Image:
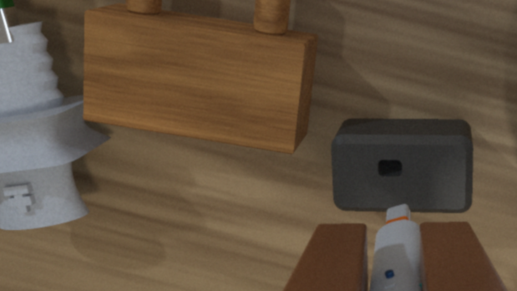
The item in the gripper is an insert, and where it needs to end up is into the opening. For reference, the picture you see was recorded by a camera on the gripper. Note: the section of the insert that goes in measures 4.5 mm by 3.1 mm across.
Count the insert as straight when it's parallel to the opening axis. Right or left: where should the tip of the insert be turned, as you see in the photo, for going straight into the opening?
right
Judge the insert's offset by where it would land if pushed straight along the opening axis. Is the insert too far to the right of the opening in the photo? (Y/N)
Y
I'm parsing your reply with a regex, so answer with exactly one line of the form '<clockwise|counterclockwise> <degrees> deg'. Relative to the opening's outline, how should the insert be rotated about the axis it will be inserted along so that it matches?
clockwise 17 deg
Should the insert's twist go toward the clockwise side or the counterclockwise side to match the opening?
clockwise
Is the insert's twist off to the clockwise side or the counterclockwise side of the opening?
counterclockwise
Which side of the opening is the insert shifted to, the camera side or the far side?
The far side, 5.3 mm.
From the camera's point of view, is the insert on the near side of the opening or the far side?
The far side.
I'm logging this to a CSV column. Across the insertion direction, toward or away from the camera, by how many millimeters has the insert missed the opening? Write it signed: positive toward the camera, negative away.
-5.3
